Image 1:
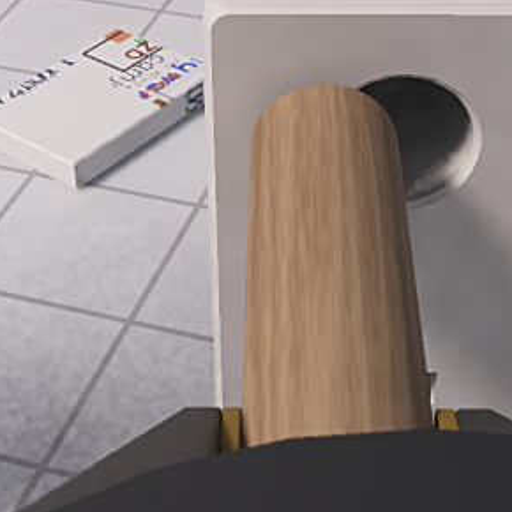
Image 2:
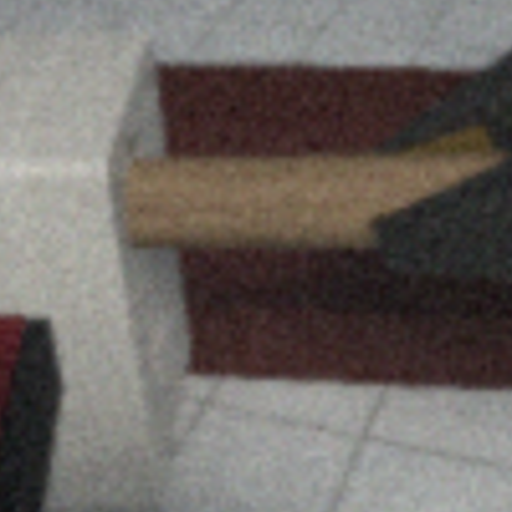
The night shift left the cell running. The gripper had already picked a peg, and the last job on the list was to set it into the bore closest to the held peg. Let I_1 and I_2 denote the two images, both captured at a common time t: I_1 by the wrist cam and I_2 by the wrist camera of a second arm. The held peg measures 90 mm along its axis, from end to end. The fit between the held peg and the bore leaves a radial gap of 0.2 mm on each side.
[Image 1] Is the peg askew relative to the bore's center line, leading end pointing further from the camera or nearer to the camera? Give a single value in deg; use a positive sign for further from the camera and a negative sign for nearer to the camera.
0

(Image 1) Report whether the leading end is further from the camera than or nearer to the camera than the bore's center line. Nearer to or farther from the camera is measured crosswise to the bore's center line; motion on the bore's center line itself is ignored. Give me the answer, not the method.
nearer

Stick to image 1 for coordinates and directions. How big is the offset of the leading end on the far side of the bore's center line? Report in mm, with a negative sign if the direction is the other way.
-1.7
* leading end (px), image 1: [323, 149]
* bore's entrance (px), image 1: [399, 146]
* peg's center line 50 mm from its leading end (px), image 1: [336, 408]
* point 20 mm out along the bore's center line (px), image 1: [410, 234]
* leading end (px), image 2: [134, 203]
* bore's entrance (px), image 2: [135, 179]
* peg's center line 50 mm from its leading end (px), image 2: [358, 201]
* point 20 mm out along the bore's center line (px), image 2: [221, 178]
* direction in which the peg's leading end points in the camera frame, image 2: [-1.00, 0.01, 0.06]
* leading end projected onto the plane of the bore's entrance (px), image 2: [128, 203]
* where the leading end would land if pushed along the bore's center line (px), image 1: [323, 144]
